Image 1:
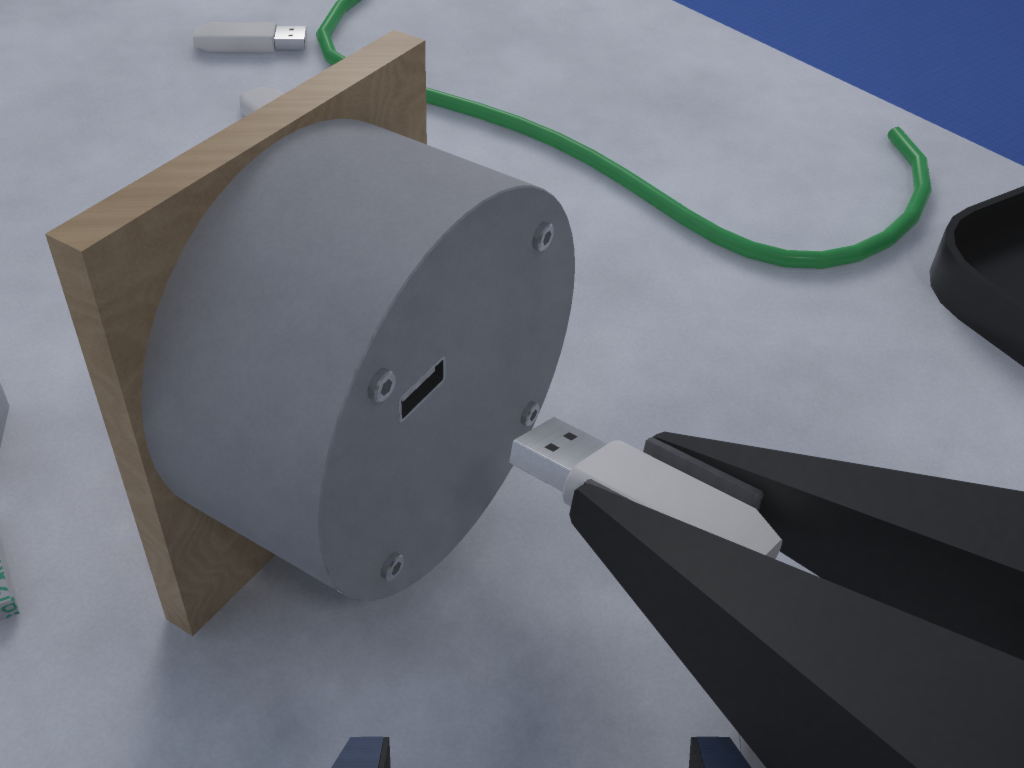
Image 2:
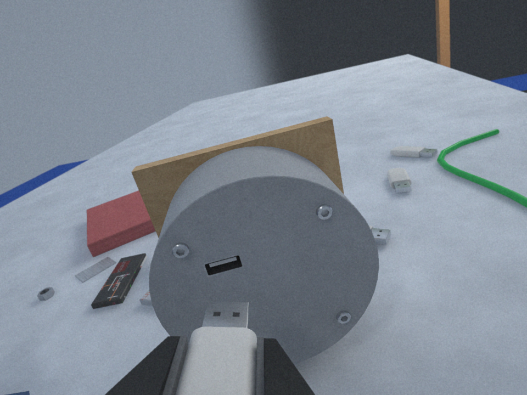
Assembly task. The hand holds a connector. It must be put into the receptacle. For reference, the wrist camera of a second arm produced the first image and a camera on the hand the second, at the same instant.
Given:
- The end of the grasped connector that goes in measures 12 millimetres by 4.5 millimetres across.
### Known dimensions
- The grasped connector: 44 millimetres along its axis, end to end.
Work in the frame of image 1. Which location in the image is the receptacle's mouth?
(422, 388)
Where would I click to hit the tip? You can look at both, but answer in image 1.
(531, 438)
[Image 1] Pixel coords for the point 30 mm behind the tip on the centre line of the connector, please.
(687, 520)
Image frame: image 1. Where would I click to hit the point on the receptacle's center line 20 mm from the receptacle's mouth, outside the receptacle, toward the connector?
(520, 435)
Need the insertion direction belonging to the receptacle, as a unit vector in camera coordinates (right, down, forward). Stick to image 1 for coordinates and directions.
[-0.84, -0.39, 0.37]
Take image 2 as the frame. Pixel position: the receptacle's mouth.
(223, 265)
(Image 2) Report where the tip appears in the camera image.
(228, 307)
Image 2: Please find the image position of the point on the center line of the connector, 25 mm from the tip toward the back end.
(218, 379)
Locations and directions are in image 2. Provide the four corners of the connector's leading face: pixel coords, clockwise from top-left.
(207, 300), (249, 301), (248, 314), (207, 313)
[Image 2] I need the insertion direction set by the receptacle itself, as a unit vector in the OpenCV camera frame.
[-0.12, -0.37, 0.92]
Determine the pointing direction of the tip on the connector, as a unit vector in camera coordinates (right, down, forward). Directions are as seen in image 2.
[-0.01, -0.33, 0.94]
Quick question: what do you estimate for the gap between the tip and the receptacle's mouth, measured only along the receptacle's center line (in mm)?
21.5 mm
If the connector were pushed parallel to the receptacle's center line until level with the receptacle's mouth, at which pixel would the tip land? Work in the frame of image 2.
(226, 266)
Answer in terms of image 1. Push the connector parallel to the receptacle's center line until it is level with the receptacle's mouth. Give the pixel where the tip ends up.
(426, 388)
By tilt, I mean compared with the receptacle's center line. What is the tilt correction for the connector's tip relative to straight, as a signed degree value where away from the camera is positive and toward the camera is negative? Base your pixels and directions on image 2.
-2°
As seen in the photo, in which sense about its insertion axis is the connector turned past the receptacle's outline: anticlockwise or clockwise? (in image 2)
clockwise
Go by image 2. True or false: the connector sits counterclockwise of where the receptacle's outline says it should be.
False.
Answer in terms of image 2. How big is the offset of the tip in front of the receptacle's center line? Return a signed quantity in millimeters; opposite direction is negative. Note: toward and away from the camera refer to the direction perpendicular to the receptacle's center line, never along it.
-0.4
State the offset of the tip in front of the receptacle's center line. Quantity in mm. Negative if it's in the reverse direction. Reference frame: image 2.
-0.4
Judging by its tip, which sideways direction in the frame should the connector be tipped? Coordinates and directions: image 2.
Left
